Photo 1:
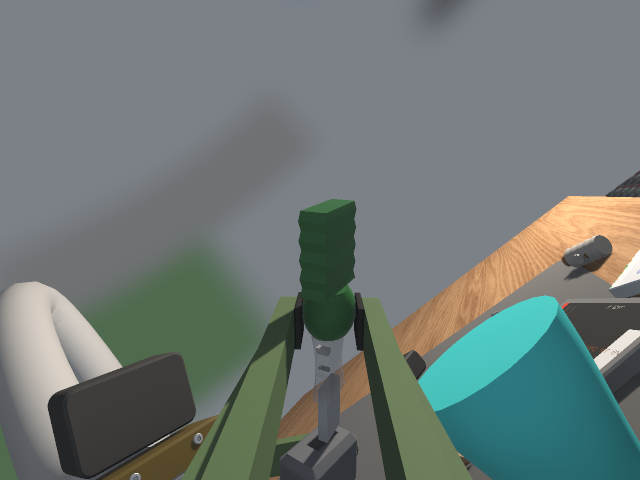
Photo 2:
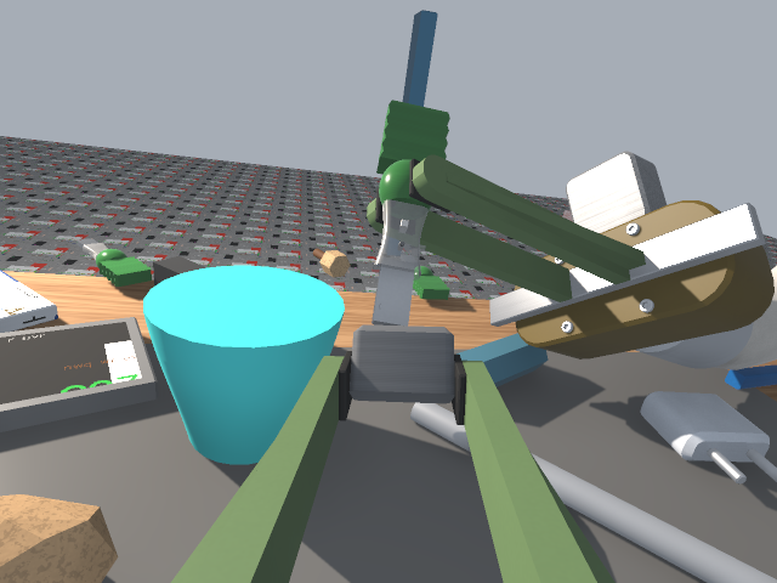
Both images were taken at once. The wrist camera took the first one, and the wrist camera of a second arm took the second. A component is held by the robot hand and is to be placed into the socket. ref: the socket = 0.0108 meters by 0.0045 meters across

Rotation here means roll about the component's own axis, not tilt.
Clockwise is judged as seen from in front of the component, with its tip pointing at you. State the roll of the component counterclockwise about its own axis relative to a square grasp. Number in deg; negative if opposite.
26
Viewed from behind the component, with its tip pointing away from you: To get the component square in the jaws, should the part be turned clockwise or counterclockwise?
counterclockwise
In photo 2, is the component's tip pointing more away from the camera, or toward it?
toward
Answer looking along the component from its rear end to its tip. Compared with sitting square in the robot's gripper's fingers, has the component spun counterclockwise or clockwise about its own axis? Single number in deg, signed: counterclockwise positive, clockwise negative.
-26
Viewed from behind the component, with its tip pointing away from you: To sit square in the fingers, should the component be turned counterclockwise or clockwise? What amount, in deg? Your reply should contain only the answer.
counterclockwise, 26°
